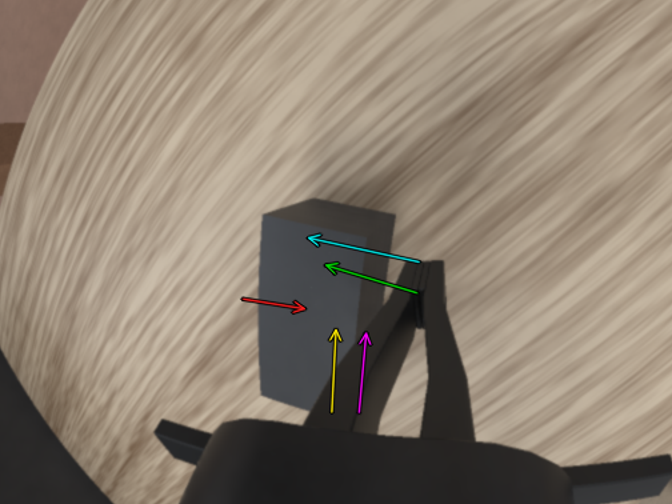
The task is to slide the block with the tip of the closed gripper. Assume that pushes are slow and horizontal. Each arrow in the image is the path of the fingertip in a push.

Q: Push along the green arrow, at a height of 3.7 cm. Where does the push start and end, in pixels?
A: From [417, 292] to [326, 265]

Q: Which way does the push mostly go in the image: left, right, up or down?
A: left

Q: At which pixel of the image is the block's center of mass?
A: [326, 304]

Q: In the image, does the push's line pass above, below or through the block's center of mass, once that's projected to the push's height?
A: Above it

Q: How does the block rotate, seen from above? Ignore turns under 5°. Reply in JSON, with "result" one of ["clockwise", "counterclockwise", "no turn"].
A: {"result": "counterclockwise"}
